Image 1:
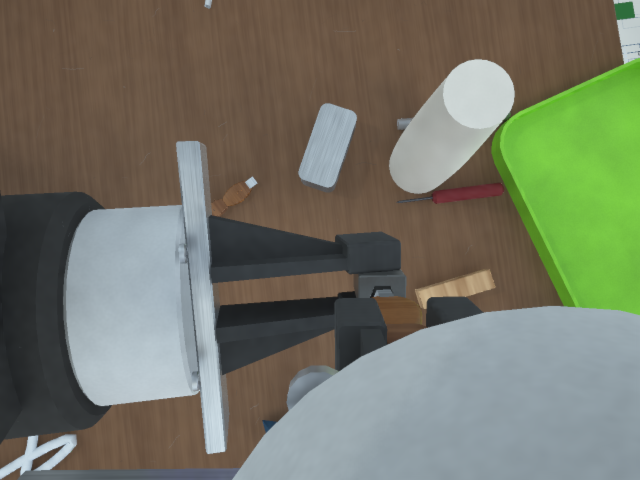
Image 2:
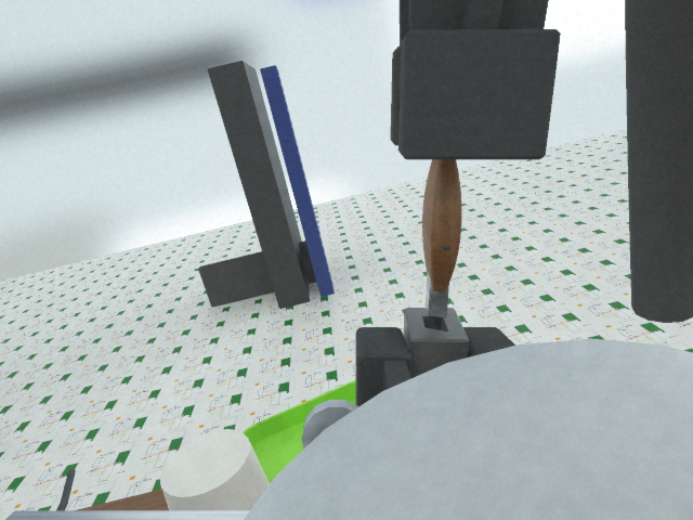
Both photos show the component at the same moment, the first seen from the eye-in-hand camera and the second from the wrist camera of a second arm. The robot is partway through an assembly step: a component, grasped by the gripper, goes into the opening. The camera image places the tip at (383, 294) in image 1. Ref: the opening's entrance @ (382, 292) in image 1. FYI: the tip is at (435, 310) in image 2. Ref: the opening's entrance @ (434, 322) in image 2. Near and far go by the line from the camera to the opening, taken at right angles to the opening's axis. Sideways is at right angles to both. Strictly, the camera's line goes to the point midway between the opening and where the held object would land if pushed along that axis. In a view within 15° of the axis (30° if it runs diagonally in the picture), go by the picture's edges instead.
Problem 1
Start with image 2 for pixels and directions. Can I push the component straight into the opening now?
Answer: Yes. It's lined up and straight, so guide it straight in.

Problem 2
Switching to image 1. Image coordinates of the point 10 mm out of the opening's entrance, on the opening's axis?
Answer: (387, 303)

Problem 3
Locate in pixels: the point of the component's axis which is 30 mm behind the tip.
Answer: (401, 334)

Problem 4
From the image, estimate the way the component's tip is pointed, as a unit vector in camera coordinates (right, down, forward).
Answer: [0.01, -0.16, 0.99]

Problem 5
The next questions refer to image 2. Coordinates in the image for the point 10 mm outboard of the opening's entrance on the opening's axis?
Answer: (437, 271)

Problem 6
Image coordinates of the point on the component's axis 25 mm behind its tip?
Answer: (443, 173)

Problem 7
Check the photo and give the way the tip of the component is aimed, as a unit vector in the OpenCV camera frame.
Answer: [0.00, 0.95, 0.32]

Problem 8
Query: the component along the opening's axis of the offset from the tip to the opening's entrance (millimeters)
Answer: 2 mm

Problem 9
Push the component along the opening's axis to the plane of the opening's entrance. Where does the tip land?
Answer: (434, 322)

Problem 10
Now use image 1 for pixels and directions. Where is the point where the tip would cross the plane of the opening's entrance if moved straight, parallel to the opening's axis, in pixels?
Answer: (382, 292)
